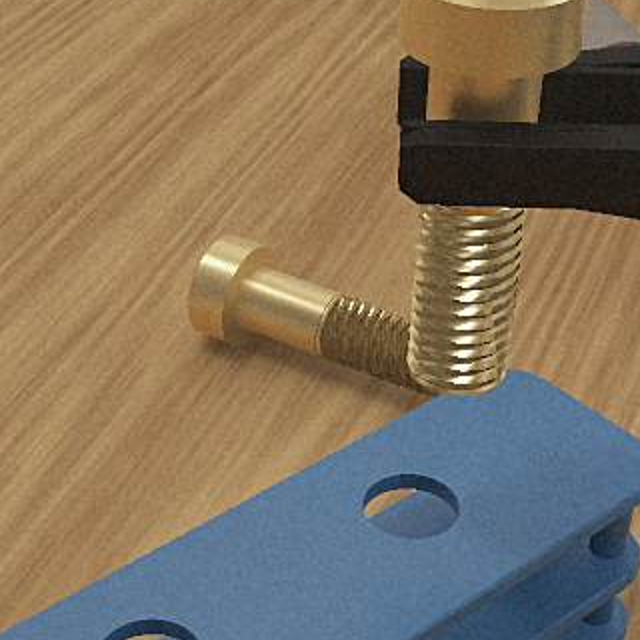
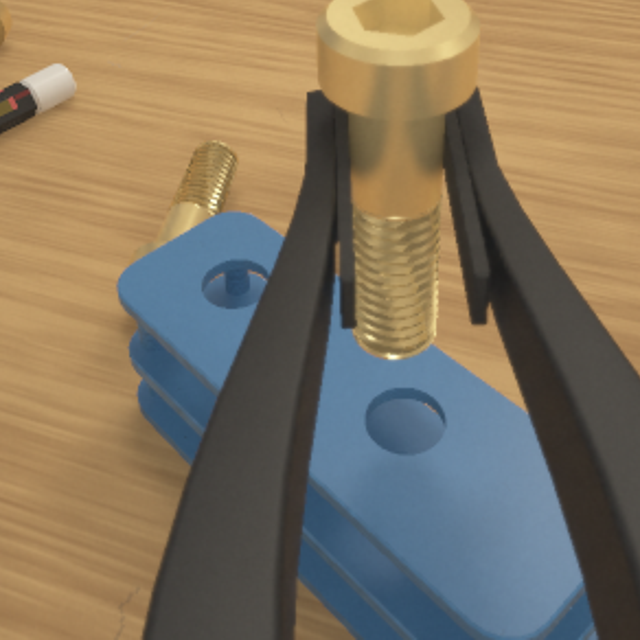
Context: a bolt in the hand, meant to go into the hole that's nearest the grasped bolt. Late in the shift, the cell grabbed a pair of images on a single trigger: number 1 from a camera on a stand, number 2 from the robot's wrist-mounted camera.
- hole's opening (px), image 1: (411, 505)
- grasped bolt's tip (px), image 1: (456, 369)
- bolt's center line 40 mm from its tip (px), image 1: (487, 53)
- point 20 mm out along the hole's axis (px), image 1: (421, 382)
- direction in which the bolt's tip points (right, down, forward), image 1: [-0.01, 0.79, 0.62]
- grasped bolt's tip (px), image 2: (393, 329)
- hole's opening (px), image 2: (405, 420)
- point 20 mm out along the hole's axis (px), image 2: (406, 327)
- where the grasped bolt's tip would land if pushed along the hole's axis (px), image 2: (392, 441)
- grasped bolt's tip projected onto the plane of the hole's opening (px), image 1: (441, 518)
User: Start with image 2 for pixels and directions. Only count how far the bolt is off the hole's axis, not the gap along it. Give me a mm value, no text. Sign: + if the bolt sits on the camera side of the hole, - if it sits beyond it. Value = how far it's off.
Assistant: 4.0
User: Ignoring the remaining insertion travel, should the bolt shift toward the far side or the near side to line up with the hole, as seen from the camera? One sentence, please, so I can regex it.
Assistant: It should shift toward the far side.
